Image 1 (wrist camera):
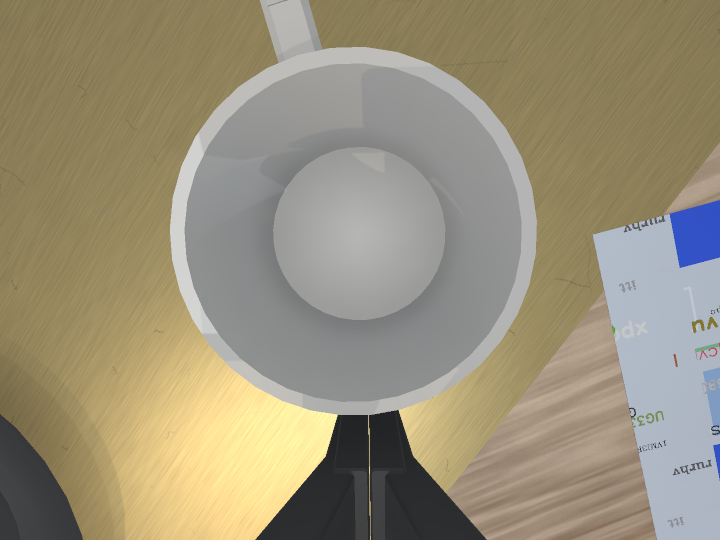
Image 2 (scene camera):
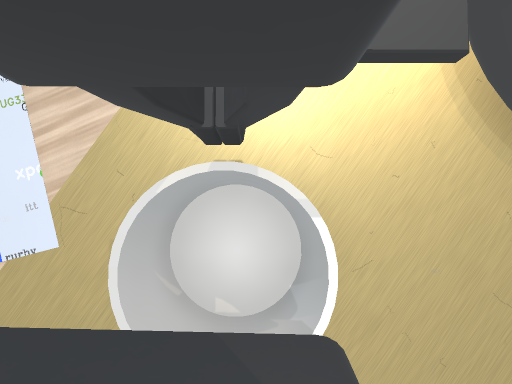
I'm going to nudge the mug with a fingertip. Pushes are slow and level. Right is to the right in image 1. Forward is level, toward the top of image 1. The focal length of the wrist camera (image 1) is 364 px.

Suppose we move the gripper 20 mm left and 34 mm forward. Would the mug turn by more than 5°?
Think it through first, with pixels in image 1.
The push goes from (369, 433) to (310, 335).
In image 1, it goes mostly up.
The center of mass is at (352, 222).
The push's line passes left of the center of mass.
Pushing up, left of the center of mass, turns it clockwise.
Answer: Yes

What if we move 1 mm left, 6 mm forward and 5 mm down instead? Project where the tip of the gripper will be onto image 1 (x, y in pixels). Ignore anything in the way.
(364, 408)

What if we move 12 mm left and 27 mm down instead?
(340, 397)

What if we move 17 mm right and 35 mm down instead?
(407, 389)

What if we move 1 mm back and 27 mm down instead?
(368, 400)

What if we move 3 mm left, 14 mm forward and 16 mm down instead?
(361, 375)

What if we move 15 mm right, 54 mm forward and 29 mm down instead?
(405, 267)

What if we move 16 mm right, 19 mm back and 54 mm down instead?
(400, 410)

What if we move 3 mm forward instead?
(369, 424)
